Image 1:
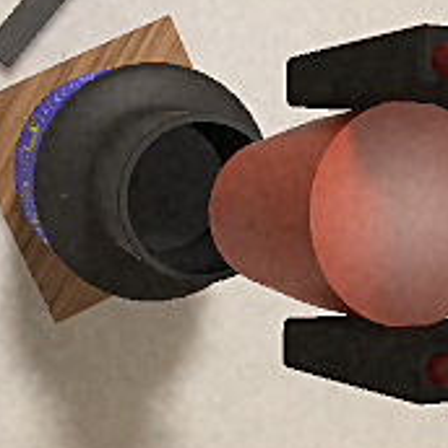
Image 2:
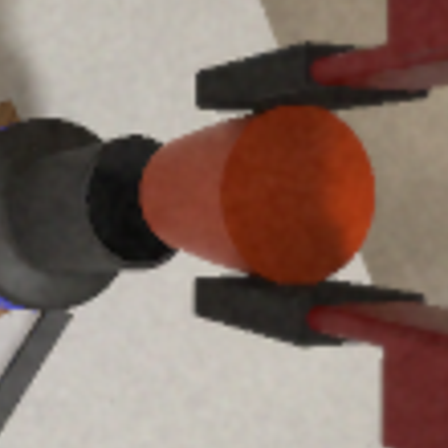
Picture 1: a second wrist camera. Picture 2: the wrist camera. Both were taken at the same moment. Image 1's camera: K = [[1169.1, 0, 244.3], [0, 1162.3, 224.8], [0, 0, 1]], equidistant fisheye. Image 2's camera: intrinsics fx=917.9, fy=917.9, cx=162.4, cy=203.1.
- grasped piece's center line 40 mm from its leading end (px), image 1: (408, 214)
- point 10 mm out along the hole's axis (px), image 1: (216, 202)
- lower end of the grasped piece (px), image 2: (193, 193)
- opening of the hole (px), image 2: (140, 202)
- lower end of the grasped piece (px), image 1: (277, 212)
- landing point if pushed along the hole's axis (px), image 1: (230, 198)
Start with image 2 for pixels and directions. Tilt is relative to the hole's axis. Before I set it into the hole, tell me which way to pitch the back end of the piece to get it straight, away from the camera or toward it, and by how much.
Away from the camera by 9°
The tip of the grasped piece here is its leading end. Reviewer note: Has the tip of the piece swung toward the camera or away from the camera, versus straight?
The tip has swung 9° away from the camera.
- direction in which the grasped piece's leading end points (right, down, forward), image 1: [-0.40, -0.02, 0.92]
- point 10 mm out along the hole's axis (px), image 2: (162, 199)
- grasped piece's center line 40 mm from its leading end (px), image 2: (298, 194)
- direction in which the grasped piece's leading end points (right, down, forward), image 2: [-0.40, -0.02, 0.92]
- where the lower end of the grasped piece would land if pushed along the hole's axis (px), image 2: (121, 202)
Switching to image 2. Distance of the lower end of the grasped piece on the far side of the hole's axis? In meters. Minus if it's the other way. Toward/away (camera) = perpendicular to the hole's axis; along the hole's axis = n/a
-0.0052
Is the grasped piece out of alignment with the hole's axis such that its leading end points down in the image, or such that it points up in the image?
up
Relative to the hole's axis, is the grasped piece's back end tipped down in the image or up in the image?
down
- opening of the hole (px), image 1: (203, 198)
